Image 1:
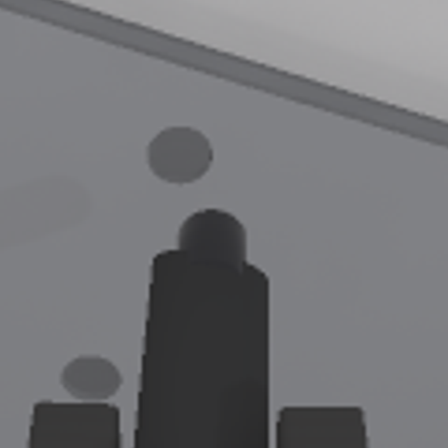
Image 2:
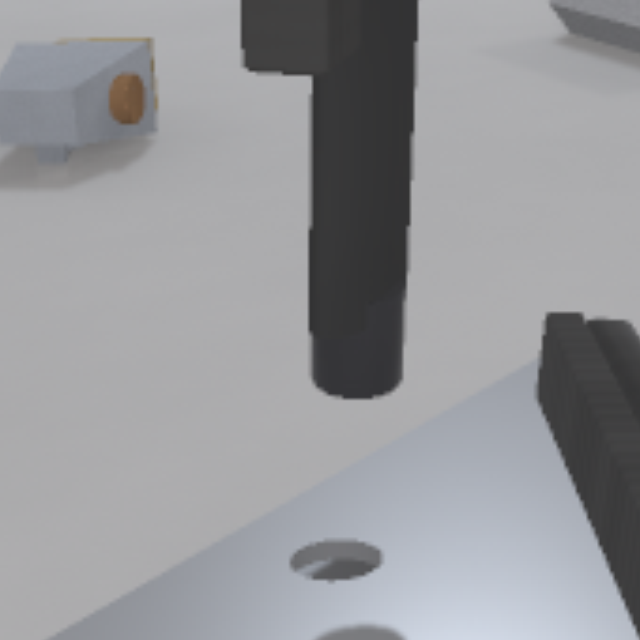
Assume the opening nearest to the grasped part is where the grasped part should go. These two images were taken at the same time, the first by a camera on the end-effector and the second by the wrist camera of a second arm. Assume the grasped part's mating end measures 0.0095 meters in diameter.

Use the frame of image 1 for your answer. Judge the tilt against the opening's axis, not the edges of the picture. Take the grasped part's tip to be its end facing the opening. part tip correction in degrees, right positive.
-5
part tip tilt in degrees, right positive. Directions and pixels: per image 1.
5
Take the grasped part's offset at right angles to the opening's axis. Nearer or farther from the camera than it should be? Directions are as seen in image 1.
farther
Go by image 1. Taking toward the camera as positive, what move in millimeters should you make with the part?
2.3 mm
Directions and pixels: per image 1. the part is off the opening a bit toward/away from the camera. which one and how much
away, 2.3 mm
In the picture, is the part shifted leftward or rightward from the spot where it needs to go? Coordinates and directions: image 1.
It's shifted rightward.
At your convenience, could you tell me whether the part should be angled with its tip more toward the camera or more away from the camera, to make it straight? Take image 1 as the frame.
Away
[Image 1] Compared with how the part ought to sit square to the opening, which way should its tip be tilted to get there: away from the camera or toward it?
Away from the camera
